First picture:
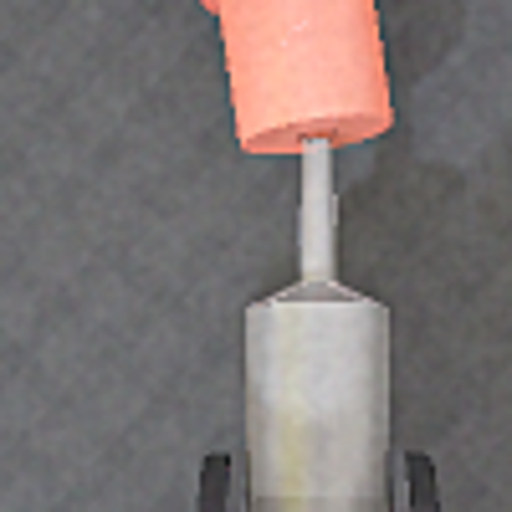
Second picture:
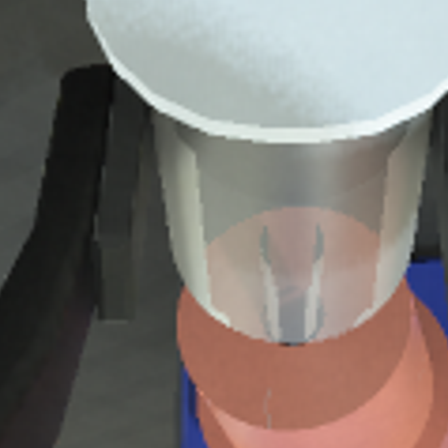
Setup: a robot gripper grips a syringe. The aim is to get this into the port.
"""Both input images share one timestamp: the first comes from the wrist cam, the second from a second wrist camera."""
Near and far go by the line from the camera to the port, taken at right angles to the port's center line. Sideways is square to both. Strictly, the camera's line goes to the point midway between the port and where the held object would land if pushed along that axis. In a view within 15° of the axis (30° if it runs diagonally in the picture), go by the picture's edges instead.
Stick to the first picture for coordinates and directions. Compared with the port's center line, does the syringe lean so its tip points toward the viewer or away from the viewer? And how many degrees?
Away, 1 degree
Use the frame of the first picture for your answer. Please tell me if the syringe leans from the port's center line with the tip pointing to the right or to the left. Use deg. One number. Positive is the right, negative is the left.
9
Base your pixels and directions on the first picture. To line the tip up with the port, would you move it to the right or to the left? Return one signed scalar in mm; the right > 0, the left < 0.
0.0
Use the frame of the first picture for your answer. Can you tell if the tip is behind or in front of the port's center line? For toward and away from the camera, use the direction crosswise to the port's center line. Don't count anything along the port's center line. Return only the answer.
In front
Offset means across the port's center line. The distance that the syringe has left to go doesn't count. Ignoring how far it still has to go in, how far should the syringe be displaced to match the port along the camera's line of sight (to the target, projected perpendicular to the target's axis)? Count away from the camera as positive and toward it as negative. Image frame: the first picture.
+1.0 mm
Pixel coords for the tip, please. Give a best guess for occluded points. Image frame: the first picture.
(317, 142)
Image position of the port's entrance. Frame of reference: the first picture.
(316, 135)
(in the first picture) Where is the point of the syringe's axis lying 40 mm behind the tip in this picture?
(317, 471)
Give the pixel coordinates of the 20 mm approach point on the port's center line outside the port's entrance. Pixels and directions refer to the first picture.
(342, 296)
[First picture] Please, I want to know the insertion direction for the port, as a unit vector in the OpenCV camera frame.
[-0.15, -0.99, 0.01]
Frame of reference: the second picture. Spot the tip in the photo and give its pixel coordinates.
(292, 322)
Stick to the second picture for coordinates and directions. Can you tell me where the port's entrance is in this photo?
(293, 315)
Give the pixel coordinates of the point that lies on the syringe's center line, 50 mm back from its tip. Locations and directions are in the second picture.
(292, 33)
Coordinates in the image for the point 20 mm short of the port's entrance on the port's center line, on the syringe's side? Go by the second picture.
(249, 218)
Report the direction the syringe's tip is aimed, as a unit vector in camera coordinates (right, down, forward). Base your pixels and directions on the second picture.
[0.00, 0.42, 0.91]
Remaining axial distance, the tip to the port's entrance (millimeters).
1.1 mm
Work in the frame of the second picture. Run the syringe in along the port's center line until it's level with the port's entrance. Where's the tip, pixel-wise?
(294, 327)
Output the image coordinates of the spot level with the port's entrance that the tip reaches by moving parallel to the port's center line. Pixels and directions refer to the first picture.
(316, 133)
